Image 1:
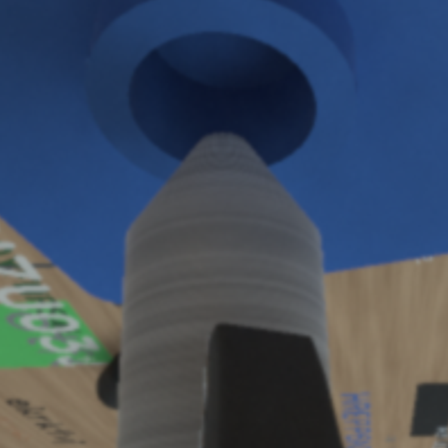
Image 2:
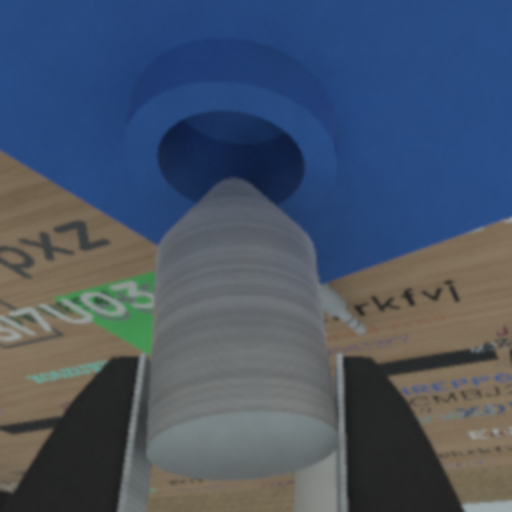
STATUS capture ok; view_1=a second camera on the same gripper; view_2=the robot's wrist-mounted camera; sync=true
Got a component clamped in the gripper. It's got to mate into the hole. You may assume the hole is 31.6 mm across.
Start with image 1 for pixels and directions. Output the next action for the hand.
Tilt the component's tail end 4.0 degrees to the left and 6.5 degrees nearer to the camera, pivoting on its tip. Shift the component 1.0 mm nearer to the camera. Then push it straight in.
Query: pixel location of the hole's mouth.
[223, 110]
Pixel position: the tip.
[223, 149]
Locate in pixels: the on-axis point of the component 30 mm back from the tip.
[225, 317]
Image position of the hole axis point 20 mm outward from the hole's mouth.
[216, 204]
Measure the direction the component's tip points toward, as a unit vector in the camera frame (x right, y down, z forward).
[-0.05, -0.94, 0.35]
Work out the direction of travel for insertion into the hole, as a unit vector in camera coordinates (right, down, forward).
[0.00, -0.89, 0.46]
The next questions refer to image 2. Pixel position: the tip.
[234, 193]
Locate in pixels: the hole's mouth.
[232, 167]
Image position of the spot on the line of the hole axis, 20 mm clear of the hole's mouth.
[226, 244]
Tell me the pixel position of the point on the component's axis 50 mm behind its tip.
[243, 416]
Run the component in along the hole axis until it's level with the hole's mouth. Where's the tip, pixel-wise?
[236, 165]
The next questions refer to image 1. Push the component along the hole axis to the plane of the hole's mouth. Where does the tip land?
[225, 115]
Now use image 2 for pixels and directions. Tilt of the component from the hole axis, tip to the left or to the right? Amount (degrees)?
Left, 4.8 degrees
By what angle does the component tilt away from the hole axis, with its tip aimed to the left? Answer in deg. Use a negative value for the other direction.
4.8
